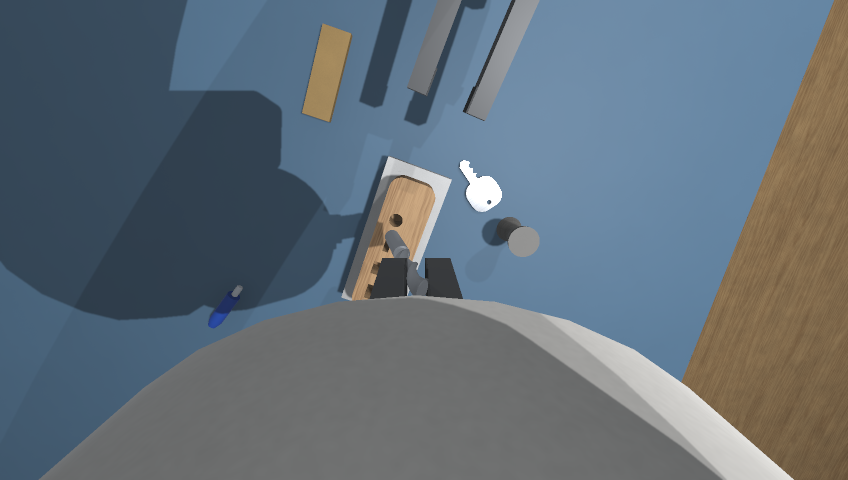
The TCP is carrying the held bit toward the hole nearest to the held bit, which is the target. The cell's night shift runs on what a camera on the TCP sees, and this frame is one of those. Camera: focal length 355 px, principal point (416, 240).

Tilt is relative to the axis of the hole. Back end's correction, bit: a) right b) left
b
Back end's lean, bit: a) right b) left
a
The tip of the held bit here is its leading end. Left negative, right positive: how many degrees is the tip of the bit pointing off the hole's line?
-11°
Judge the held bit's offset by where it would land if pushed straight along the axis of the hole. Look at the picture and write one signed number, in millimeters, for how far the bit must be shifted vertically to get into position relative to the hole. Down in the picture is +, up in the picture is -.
-3 mm
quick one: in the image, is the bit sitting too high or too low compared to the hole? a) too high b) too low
b
